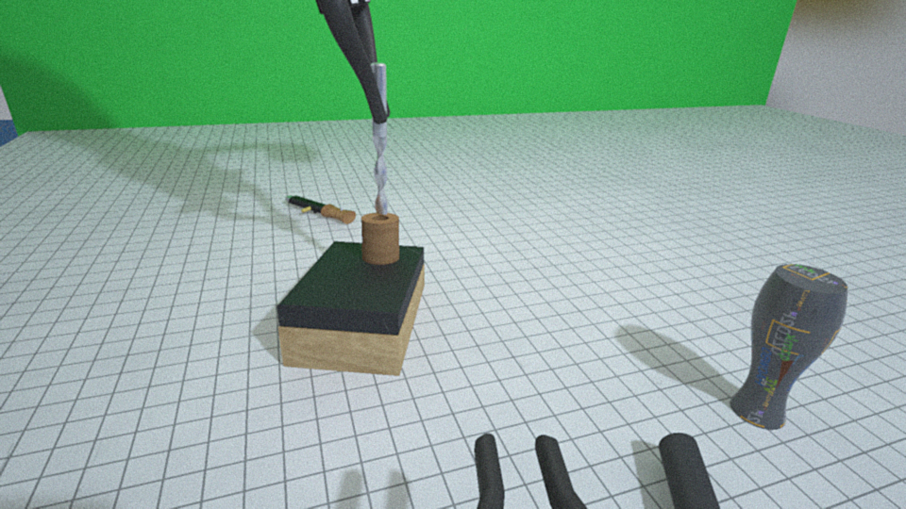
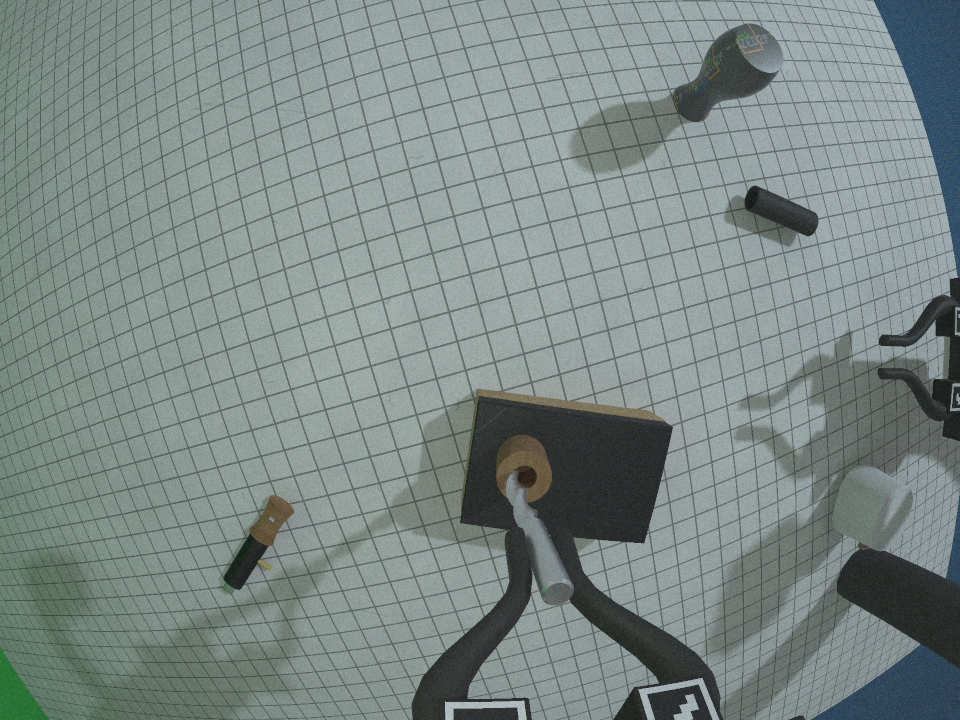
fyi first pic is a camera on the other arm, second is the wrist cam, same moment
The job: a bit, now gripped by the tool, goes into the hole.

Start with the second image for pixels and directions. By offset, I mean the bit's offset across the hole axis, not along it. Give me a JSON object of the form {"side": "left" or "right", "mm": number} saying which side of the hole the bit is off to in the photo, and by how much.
{"side": "left", "mm": 5.1}
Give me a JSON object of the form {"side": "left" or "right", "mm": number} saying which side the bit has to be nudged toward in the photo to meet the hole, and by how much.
{"side": "right", "mm": 5.1}
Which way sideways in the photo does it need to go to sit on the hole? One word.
right
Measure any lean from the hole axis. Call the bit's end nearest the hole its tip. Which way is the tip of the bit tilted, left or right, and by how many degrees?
Left, 6 degrees
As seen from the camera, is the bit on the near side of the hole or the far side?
near
